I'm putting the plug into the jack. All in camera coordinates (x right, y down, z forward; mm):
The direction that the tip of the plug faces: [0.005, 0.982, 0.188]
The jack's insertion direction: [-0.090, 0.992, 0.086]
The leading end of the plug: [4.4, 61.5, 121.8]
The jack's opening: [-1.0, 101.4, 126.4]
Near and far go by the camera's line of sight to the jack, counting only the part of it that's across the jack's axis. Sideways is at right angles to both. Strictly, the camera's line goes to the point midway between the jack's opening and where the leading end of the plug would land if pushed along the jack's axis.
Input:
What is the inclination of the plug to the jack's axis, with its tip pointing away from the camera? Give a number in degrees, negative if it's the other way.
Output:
6.4
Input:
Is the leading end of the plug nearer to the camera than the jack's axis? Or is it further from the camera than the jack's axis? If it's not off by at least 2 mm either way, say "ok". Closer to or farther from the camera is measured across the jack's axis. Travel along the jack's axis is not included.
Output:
ok
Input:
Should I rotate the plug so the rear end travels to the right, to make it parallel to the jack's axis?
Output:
yes
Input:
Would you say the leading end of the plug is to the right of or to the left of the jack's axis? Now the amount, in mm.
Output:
2 mm right
